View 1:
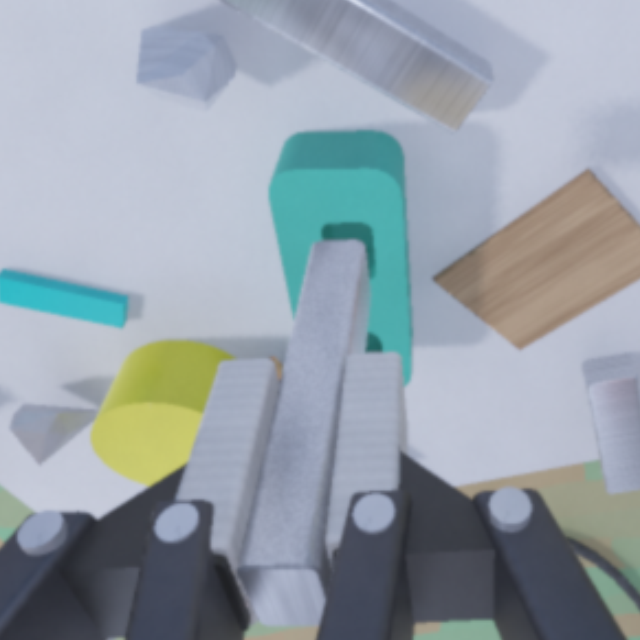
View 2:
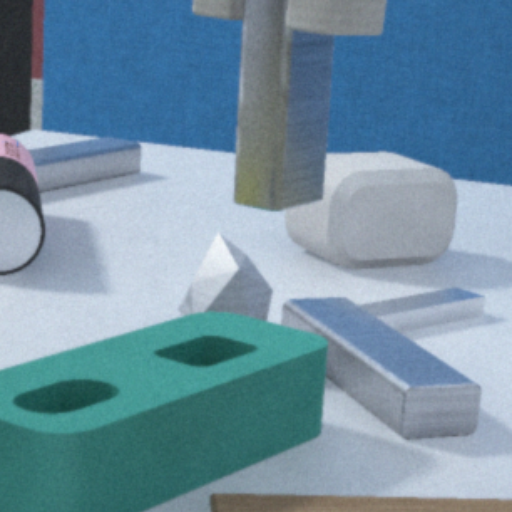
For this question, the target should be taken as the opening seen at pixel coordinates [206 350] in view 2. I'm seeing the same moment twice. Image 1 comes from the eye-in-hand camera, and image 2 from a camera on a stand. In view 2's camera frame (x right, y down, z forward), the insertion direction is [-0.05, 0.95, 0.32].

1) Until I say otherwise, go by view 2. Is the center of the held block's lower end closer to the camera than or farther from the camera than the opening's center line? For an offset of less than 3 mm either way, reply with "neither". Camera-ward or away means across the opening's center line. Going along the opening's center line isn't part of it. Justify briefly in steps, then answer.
View 2: tip at [278, 202], opening at [206, 350]
View 1: tip at [342, 271], opening at [349, 252]
Let g be the gap along the axis, d the offset away from view 2's camera, and s the offset to the right in view 2
s ≈ 10.6 mm
In view 2 it looks 25.6 mm out along the axis: 0.96 g + 0.29 d - 0.01 s = 25.6
In view 1 it looks -0.7 mm across the axis (right is positive): -0.74 d + 0.67 s = -0.7
Solving: g = 23.6 mm, d = 10.5 mm
Answer: Farther
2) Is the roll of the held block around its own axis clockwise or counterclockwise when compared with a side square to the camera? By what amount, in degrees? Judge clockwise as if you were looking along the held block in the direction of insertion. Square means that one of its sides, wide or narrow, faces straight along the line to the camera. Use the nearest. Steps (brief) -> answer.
Across its tip, its midline runs from [255, 197] to [302, 206]
Square to the camera, that would run from [249, 200] to [307, 203]
So it's rolled about 33° clockwise
Answer: Clockwise, 33°
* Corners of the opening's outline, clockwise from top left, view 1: [319, 223], [372, 222], [377, 280], [328, 281]
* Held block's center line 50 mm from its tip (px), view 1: [299, 527]
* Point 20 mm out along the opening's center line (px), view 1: [340, 314]
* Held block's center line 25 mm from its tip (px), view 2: [287, 51]
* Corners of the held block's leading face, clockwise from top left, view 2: [229, 203], [279, 192], [326, 200], [277, 213]
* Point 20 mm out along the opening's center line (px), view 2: [212, 233]
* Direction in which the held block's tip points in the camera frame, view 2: [-0.05, 0.95, 0.31]
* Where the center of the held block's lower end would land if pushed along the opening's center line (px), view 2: [269, 336]
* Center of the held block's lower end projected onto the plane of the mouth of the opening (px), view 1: [354, 199]
